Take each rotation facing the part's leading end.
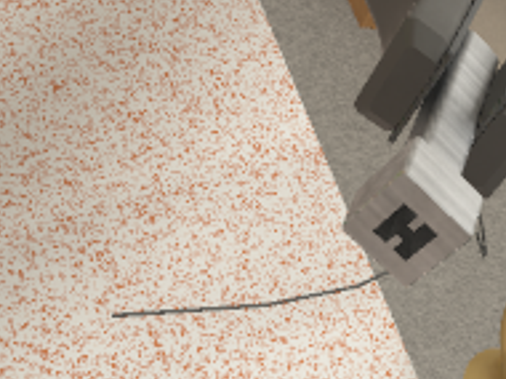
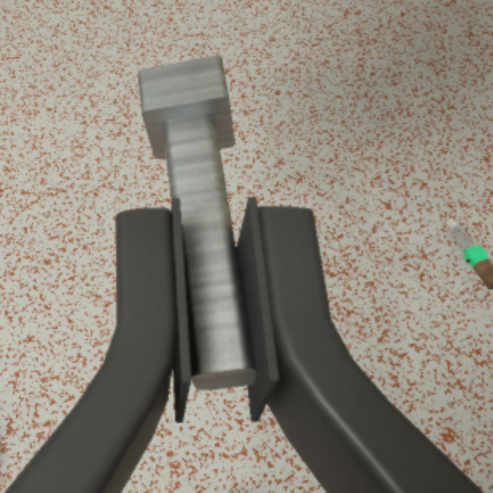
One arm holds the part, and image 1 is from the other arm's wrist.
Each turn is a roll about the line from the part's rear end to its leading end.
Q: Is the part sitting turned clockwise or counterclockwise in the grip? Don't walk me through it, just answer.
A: Clockwise
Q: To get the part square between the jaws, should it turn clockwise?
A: No
